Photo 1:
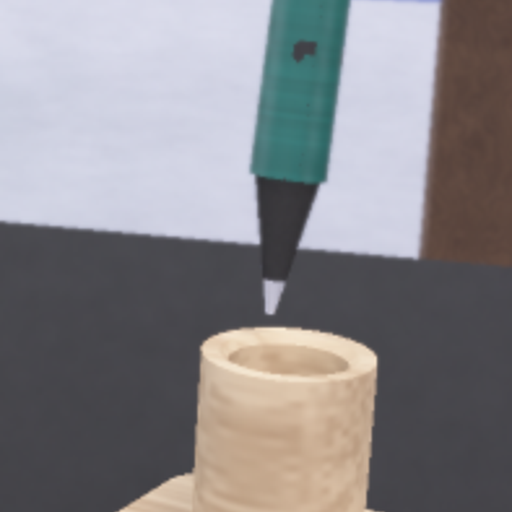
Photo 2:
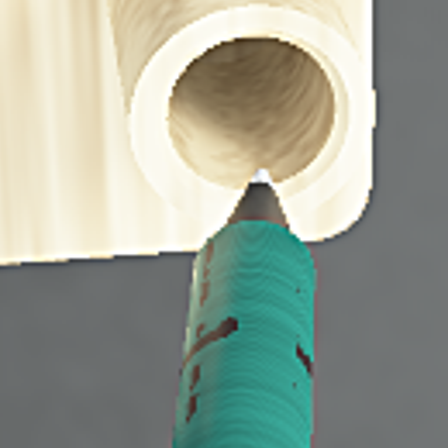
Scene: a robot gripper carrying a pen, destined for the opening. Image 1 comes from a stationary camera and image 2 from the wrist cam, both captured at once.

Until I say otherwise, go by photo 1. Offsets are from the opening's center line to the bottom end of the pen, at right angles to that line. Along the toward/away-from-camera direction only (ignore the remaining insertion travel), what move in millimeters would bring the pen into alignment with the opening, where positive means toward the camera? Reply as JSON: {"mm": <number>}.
{"mm": 1}
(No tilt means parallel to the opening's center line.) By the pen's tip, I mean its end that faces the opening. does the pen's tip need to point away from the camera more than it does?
yes
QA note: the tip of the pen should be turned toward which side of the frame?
Right
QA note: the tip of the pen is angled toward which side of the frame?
Left
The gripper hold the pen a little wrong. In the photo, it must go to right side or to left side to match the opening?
Right side
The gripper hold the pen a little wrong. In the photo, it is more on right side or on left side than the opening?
Left side
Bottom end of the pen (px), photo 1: (269, 314)
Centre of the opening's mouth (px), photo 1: (289, 353)
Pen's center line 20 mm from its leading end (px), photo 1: (291, 153)
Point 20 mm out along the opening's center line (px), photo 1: (300, 196)
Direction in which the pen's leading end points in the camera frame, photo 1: [-0.13, 0.99, 0.10]
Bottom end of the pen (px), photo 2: (261, 172)
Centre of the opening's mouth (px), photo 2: (253, 119)
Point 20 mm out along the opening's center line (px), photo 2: (284, 228)
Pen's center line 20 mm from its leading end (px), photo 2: (253, 292)
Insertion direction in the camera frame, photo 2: [-0.16, -0.41, 0.90]
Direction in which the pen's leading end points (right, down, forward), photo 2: [0.00, -0.42, 0.91]
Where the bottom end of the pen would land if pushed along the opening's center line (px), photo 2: (254, 149)
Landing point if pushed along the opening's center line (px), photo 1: (267, 349)
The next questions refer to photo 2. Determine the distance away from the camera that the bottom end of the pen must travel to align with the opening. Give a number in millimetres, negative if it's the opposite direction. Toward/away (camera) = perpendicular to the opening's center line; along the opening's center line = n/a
-3
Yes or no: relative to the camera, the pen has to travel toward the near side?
Yes
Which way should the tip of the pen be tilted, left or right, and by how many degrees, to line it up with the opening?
Left, 9 degrees
